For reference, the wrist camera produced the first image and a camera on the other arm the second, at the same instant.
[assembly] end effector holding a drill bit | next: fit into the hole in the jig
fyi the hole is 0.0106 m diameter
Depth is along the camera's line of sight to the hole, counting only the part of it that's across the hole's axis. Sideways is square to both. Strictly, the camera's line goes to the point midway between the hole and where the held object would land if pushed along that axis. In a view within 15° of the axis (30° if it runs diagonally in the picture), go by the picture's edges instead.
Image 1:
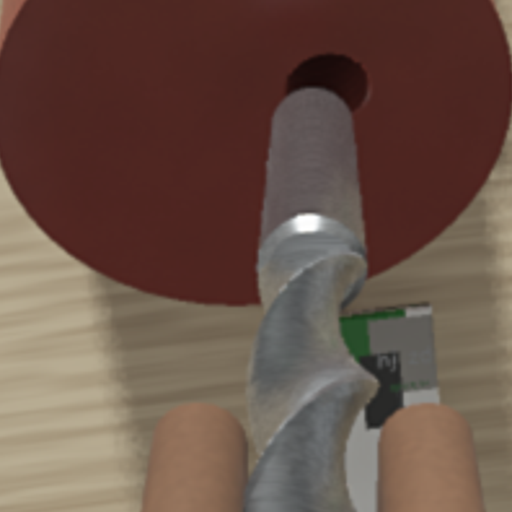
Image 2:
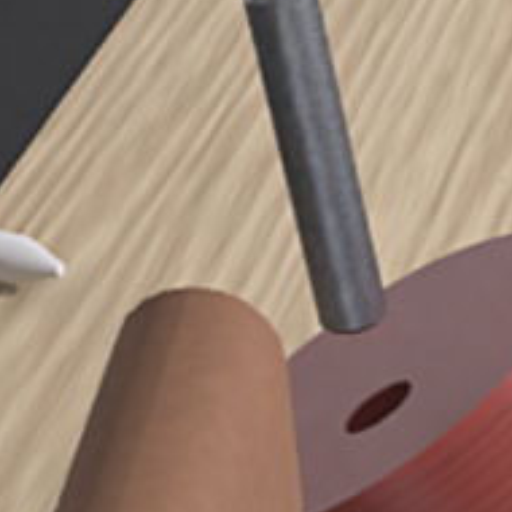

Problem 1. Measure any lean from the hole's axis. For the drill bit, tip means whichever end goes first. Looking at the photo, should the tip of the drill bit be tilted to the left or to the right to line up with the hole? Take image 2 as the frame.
To the right.
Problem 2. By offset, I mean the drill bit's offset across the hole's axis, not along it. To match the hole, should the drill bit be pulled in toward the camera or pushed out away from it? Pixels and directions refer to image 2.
Pulled in
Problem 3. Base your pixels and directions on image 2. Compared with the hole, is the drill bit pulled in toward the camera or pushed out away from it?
Pushed out
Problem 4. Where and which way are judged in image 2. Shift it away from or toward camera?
Toward
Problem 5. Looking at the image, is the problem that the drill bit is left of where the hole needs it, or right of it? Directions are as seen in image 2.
It's right of it.
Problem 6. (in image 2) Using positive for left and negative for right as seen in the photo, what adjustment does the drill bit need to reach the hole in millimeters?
+4.5 mm
